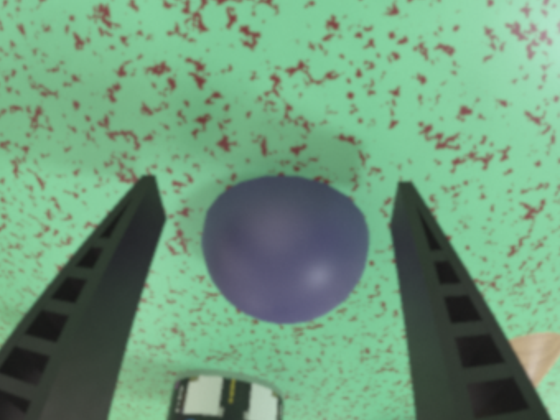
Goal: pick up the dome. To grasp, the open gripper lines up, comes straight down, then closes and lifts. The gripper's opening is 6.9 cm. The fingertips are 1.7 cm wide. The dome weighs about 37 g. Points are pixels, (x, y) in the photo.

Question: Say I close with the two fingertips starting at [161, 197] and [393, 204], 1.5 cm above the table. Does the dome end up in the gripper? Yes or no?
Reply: No
